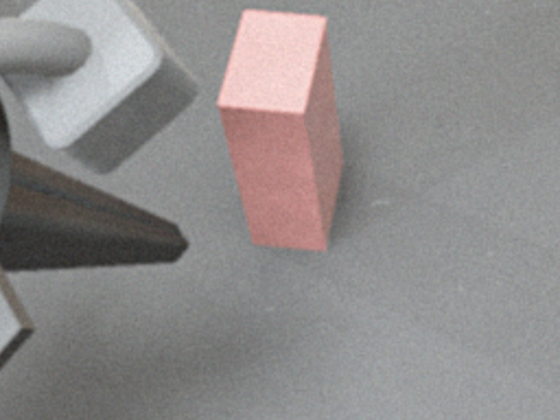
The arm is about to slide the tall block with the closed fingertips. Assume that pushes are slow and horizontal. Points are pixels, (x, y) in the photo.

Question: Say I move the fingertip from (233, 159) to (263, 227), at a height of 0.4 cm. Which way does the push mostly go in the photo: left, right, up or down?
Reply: down

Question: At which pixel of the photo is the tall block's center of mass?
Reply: (287, 137)

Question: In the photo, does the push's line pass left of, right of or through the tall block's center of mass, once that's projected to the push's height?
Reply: Left of it

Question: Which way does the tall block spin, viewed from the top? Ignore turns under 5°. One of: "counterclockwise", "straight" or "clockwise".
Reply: counterclockwise
